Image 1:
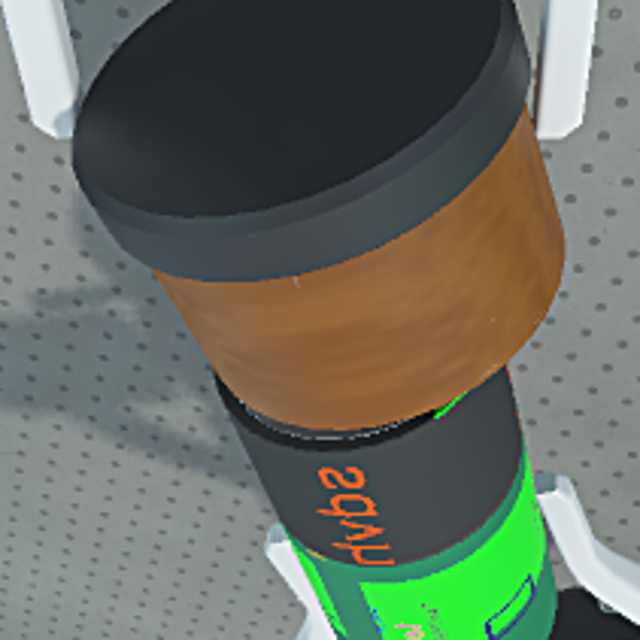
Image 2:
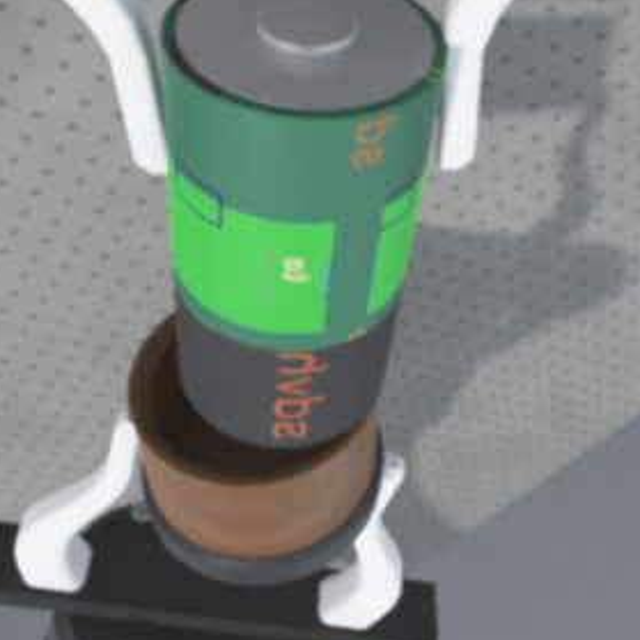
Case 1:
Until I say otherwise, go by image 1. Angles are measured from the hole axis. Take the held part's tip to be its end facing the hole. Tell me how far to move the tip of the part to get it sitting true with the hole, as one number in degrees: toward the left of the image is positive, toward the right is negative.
5°

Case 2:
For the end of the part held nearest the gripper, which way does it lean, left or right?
left

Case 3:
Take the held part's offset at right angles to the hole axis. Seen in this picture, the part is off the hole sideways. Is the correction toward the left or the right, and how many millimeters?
Toward the right, 5.6 mm

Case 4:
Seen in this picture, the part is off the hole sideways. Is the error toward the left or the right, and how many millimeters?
Toward the left, 5.6 mm

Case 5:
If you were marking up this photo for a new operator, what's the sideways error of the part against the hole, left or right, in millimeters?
Left, 5.6 mm
